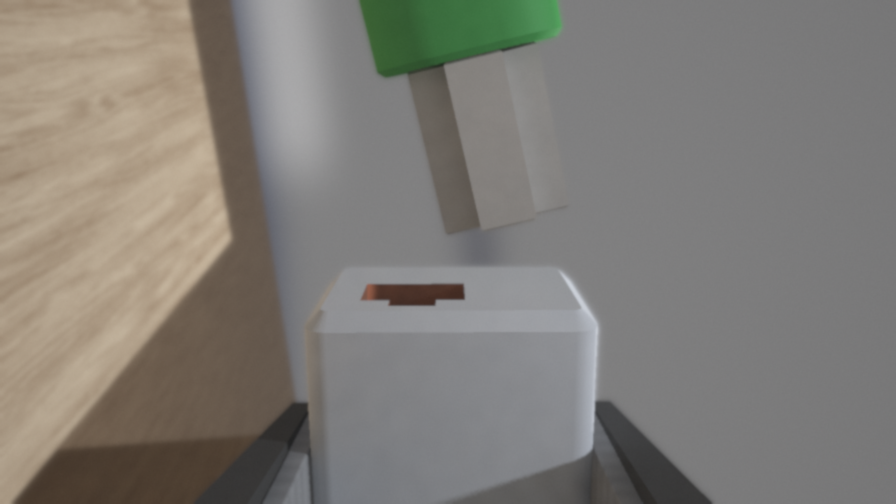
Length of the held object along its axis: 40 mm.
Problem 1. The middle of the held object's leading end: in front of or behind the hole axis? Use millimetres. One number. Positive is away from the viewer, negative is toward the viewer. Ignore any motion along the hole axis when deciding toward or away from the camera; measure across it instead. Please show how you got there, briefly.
Tip at (504, 215), hole at (414, 291)
Gap along the axis ≈ 11.3 mm
Pushed straight in, it lands at (503, 326)
Its miss has a component of 35.1 px toward the viewer
Scale that way ≈ 2.78 px/mm
Offset = 35.1 / 2.78 = 12.6 mm
=> -12.6

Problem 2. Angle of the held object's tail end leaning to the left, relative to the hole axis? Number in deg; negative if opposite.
13

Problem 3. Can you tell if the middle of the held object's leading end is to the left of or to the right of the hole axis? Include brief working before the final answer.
Tip at (504, 215), hole at (414, 291)
Gap along the axis ≈ 11.3 mm
Pushed straight in, it lands at (503, 326)
Its miss has a component of 88.3 px to the right
Scale that way ≈ 9.19 px/mm
Offset = 88.3 / 9.19 = 9.6 mm
=> right

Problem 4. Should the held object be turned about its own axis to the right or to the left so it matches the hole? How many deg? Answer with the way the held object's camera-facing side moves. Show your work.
Across its tip, its midline runs from (446, 228) to (563, 201)
Matched to the hole, that would run from (446, 228) to (563, 201)
So it's rolled about 0°
=> 0 deg

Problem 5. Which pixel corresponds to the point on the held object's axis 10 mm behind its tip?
(482, 112)

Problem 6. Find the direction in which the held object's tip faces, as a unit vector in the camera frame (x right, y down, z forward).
[0.23, 0.94, 0.24]

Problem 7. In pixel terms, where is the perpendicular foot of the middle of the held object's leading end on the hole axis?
(412, 196)
